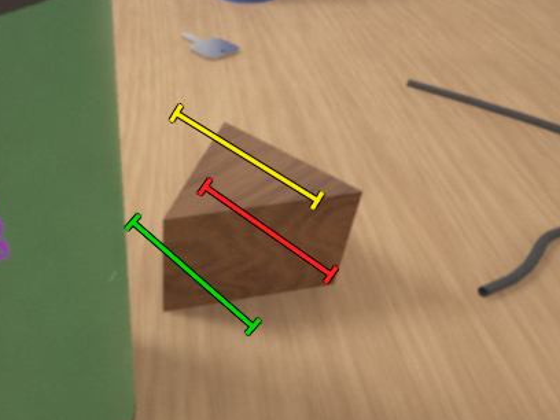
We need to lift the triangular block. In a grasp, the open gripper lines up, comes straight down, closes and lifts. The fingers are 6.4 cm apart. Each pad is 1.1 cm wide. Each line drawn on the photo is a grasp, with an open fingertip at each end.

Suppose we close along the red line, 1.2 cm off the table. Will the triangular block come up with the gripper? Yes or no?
Yes
